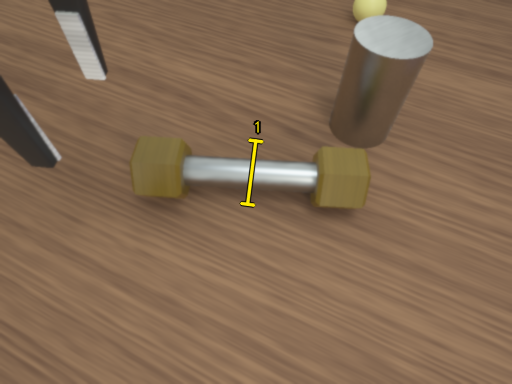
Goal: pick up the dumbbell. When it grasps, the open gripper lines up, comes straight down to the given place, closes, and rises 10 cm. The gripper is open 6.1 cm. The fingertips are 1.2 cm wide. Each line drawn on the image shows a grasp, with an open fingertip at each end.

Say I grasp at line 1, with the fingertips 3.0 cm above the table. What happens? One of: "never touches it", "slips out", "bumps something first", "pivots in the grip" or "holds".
slips out
